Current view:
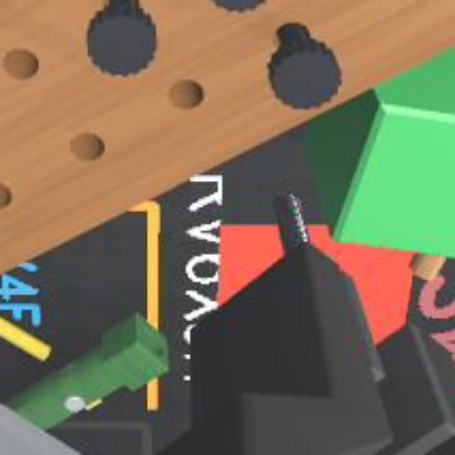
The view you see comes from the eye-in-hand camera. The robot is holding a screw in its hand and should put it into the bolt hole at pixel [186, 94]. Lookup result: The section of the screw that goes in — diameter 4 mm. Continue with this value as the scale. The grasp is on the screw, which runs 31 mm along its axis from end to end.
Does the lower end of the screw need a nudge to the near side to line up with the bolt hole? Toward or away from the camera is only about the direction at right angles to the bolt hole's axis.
yes
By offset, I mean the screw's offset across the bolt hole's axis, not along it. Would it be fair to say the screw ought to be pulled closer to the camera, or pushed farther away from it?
pulled
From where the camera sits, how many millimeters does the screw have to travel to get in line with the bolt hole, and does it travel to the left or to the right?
11.5 mm, to the left
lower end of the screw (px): [286, 203]
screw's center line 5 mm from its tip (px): [292, 227]
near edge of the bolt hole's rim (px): [182, 79]
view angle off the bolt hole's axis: 33°
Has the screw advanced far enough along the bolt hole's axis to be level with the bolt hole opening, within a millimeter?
no
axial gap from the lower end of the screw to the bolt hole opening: 13.6 mm
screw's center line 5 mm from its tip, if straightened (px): [292, 227]
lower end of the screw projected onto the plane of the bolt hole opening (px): [271, 146]
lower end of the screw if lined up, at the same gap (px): [192, 148]
